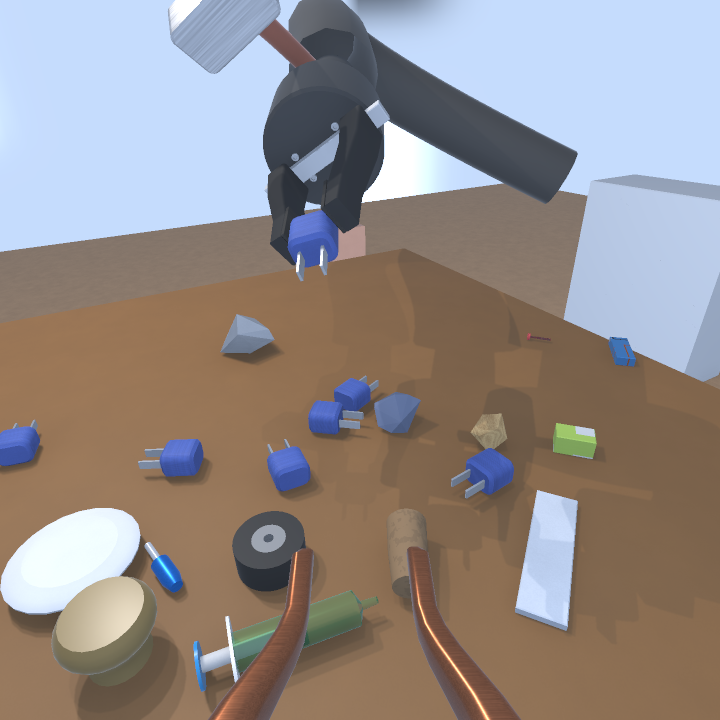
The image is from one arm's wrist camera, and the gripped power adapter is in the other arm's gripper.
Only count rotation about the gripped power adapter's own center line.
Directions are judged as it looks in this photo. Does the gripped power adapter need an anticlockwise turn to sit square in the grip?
yes
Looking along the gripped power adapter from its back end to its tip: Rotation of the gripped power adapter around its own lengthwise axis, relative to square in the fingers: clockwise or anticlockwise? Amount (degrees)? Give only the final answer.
19 degrees anticlockwise
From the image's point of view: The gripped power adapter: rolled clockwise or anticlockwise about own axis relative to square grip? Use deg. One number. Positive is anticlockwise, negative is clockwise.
-19
